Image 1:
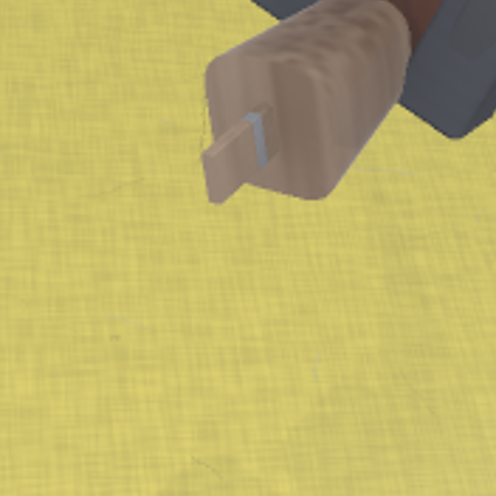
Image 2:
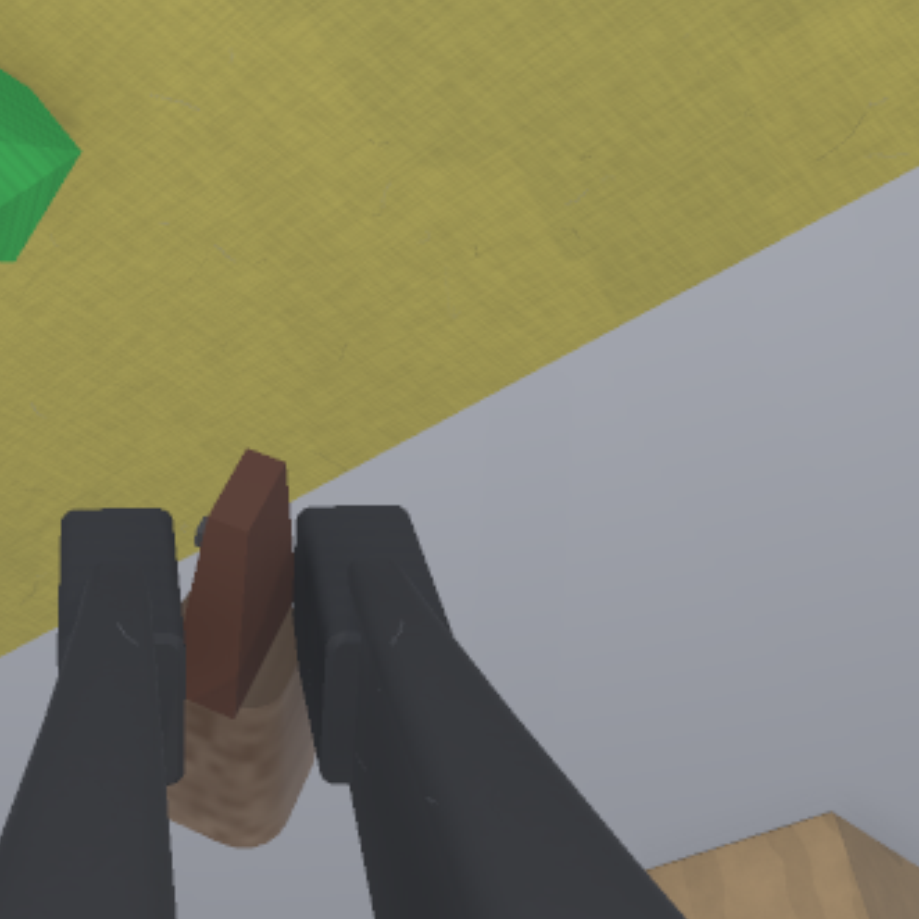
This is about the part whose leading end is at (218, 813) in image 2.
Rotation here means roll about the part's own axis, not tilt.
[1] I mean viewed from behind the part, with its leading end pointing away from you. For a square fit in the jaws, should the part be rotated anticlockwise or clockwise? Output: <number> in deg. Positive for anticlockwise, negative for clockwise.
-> 27

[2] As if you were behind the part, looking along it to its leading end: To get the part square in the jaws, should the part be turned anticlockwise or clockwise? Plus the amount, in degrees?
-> 27 degrees anticlockwise
